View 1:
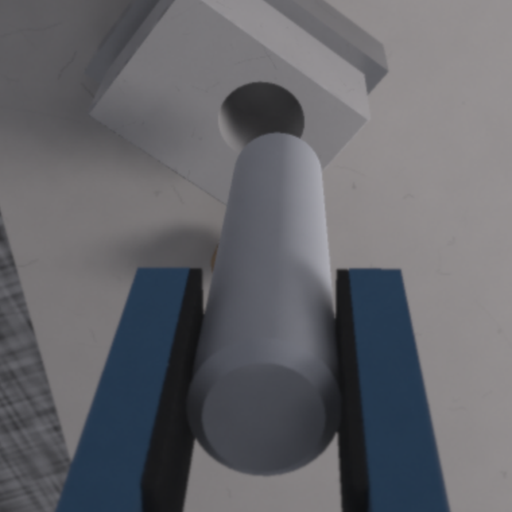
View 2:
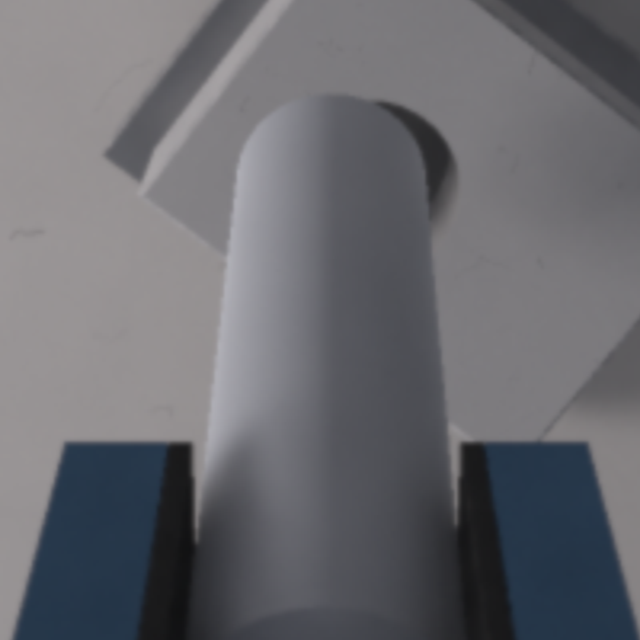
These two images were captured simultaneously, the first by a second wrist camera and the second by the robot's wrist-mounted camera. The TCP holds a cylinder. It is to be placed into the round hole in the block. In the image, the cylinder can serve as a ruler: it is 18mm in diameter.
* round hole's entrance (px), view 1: (261,121)
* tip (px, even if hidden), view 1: (277,172)
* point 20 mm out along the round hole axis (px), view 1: (257,165)
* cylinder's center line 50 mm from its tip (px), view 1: (272,272)
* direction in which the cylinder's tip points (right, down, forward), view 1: [0.00, -0.25, 0.97]
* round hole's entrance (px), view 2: (369,190)
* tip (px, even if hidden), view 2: (331,174)
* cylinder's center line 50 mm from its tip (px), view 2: (328,427)
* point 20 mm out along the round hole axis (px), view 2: (372,235)
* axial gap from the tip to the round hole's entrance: 14 mm
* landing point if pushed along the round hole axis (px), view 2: (331,145)
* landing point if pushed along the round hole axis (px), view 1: (279,140)

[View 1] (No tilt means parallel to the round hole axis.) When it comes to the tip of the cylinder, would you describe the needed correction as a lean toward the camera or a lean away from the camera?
Toward

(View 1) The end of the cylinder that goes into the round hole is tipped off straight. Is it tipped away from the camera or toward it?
away

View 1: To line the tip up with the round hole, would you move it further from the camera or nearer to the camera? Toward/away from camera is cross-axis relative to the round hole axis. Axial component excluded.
nearer

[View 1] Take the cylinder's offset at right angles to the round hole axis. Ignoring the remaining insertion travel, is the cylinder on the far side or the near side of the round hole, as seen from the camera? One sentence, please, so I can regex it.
It is on the far side.

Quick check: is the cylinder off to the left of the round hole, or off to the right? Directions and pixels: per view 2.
It's off to the left.

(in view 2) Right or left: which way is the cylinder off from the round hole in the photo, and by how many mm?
Left, 4 mm

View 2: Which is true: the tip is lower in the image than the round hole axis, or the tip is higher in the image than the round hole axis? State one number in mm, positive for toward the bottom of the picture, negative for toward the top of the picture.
-5

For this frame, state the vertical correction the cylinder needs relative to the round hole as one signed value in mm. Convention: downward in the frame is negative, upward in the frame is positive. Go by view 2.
-5 mm
